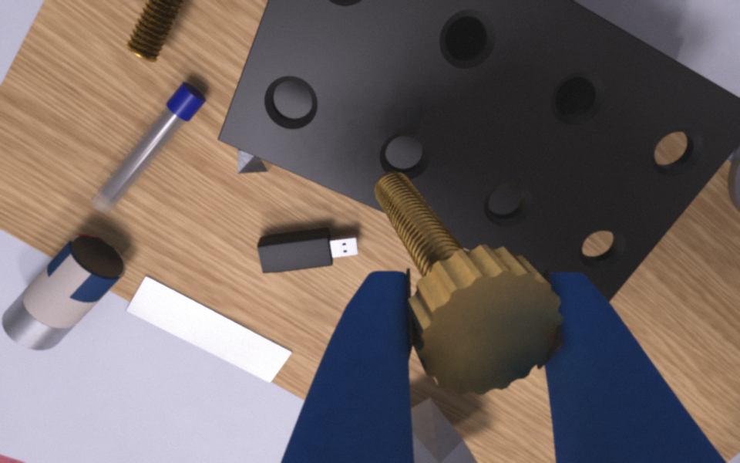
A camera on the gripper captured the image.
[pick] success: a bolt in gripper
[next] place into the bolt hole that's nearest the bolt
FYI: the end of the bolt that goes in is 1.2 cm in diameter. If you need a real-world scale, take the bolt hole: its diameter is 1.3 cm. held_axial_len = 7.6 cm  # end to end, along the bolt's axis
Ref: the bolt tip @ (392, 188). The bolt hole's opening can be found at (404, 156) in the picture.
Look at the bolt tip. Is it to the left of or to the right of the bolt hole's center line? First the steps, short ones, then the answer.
Leading end at (392, 188), bolt hole at (404, 156)
Gap along the axis ≈ 14.6 mm
Pushed straight in, it lands at (390, 171)
Its miss has a component of 17.0 px left
Scale that way ≈ 2.97 px/mm
Offset = 17.0 / 2.97 = 5.7 mm
Answer: Left
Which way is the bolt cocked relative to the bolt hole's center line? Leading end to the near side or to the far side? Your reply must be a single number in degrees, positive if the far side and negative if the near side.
-2
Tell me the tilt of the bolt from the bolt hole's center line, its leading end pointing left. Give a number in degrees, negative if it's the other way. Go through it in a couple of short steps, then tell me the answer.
Leading end at (392, 188)
50 mm back along its center line: (446, 268)
If it were straight, that would be at (401, 270)
The difference has a component of 44.5 px right
At about 4.36 px/mm, that's 44.5 / 4.36 = 10.2 mm
Its back end leans asin(10.2 / 50) = 12° that way, so its leading end points left
Answer: 12
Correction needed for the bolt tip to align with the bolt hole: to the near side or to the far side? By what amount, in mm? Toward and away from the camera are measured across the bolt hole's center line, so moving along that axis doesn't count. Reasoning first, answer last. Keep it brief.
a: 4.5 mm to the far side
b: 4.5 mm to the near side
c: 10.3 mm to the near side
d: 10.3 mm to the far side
Leading end at (392, 188), bolt hole at (404, 156)
Gap along the axis ≈ 14.6 mm
Pushed straight in, it lands at (390, 171)
Its miss has a component of 12.6 px to the far side
Scale that way ≈ 2.82 px/mm
Offset = 12.6 / 2.82 = 4.5 mm
Answer: b
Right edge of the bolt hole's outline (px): (424, 153)
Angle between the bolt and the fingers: 34°
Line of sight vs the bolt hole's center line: 19°
